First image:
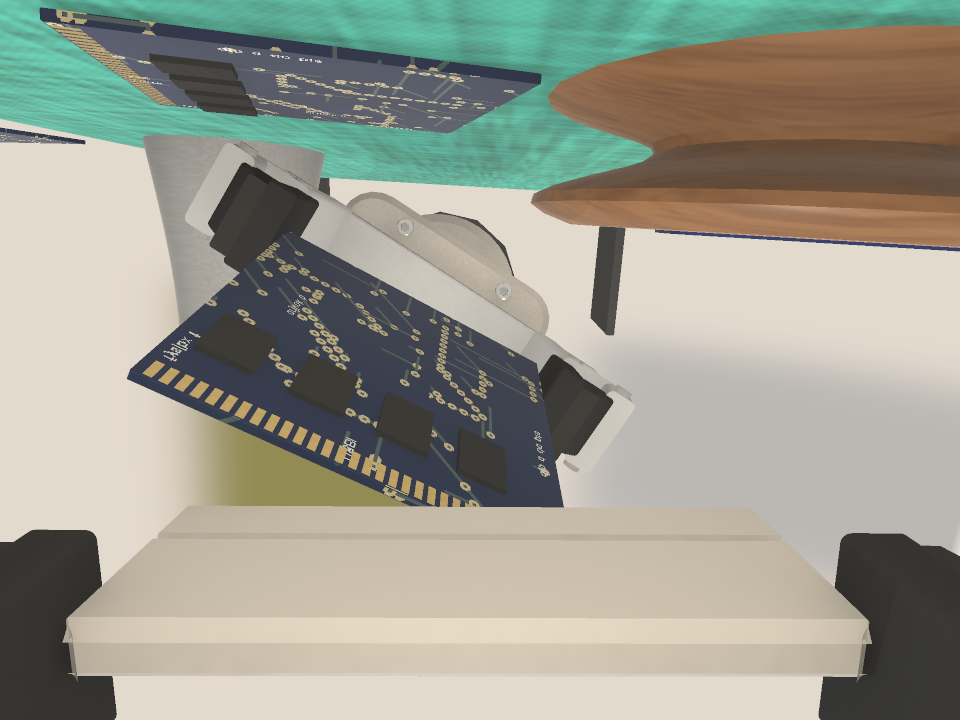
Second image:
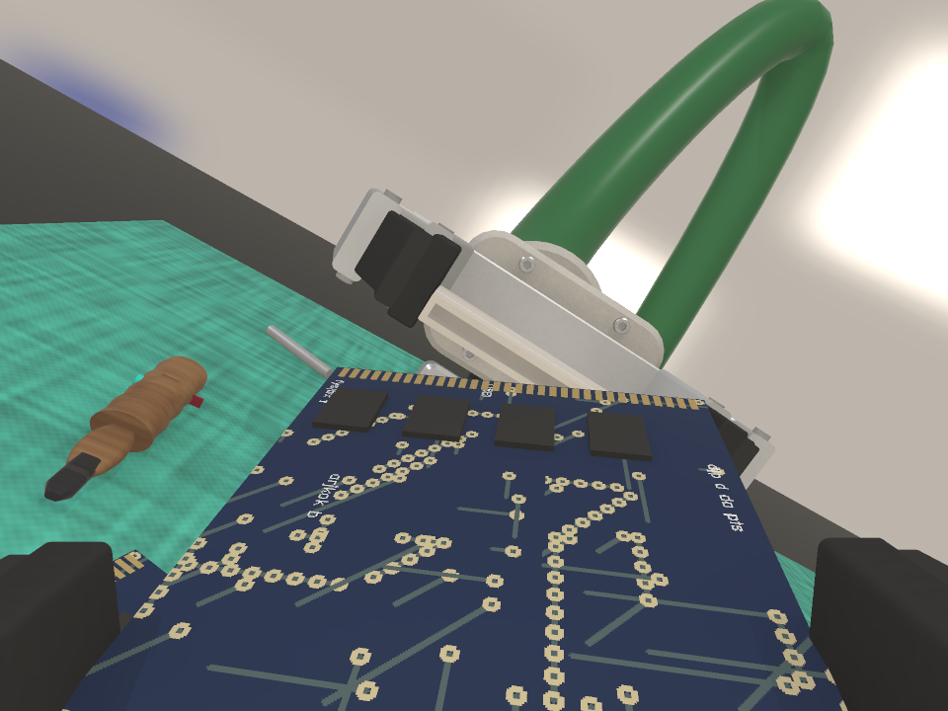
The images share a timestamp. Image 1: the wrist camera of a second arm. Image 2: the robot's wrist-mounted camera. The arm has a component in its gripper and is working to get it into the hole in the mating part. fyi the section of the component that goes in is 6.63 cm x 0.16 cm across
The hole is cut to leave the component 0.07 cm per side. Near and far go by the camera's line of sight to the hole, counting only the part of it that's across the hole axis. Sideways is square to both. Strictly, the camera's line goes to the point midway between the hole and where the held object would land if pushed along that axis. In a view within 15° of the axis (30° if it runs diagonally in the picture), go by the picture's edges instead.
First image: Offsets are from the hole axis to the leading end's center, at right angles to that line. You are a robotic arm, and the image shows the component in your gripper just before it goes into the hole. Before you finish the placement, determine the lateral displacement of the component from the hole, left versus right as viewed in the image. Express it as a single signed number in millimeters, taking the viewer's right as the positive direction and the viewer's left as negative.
-14.1 mm
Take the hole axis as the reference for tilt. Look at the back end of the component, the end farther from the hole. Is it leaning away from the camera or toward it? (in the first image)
Toward it
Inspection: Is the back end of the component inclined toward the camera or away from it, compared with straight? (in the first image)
The back end is inclined 15° toward the camera.
